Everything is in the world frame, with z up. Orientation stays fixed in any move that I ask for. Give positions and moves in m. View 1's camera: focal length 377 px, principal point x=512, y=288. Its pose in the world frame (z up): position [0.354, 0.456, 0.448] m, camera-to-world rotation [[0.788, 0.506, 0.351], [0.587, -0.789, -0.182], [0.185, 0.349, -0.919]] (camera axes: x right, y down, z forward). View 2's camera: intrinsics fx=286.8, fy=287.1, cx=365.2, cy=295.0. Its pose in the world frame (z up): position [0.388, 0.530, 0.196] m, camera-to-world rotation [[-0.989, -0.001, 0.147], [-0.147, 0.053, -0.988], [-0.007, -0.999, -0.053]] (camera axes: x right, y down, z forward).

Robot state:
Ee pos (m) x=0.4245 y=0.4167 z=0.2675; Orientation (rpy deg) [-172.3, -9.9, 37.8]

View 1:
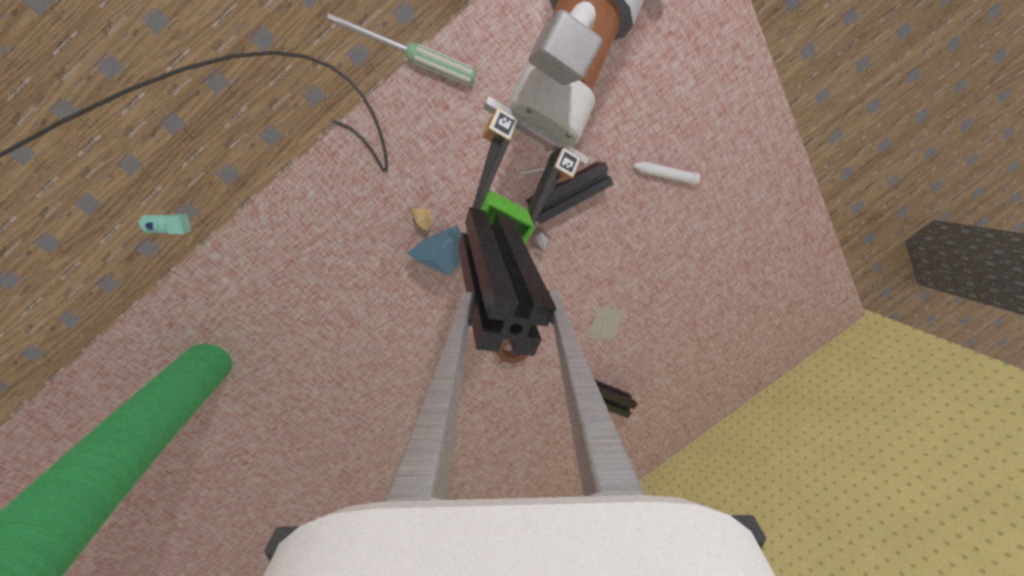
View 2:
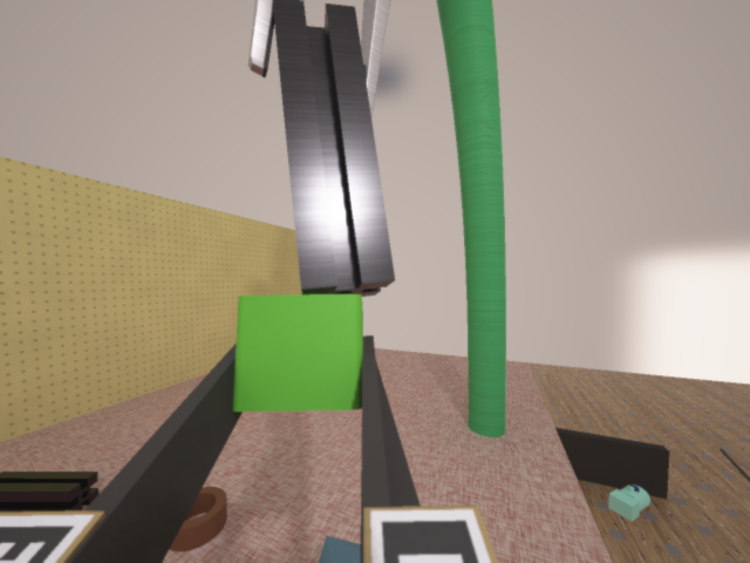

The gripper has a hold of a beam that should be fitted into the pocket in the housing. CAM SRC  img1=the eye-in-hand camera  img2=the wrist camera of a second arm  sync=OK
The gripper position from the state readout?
x=0.4245 y=0.4167 z=0.2675
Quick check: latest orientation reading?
[-172.3, -9.9, 37.8]
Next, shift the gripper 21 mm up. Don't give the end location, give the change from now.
x=0.0000 y=0.0000 z=0.0210
